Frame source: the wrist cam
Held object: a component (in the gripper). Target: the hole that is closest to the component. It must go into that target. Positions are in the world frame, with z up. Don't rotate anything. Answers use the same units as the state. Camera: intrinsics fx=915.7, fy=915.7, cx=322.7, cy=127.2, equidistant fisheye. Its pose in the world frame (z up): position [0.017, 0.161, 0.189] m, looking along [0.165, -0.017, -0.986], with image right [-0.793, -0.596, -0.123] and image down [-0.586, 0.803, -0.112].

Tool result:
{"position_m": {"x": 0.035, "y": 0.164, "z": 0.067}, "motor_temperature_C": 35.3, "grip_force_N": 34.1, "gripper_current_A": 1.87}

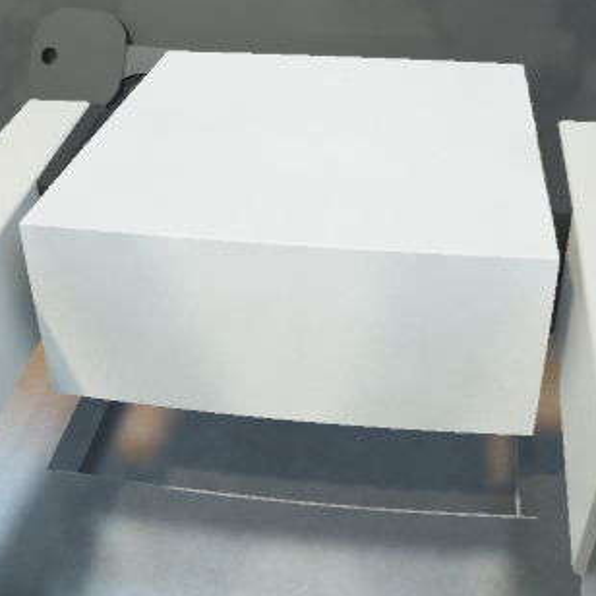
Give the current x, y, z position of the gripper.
{"x": 0.035, "y": 0.164, "z": 0.067}
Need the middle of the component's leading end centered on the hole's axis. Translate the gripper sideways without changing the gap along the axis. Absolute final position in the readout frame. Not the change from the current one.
{"x": 0.035, "y": 0.164, "z": 0.067}
